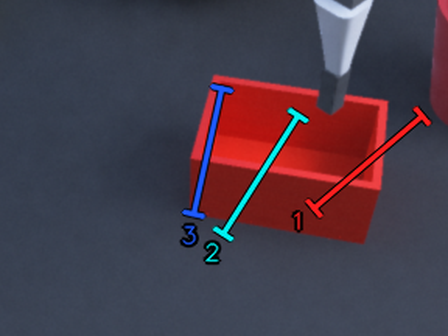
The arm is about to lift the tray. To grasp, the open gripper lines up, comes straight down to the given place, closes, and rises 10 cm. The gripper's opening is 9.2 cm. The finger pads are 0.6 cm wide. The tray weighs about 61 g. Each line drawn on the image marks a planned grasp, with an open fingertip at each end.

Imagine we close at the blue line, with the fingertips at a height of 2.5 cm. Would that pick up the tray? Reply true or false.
true
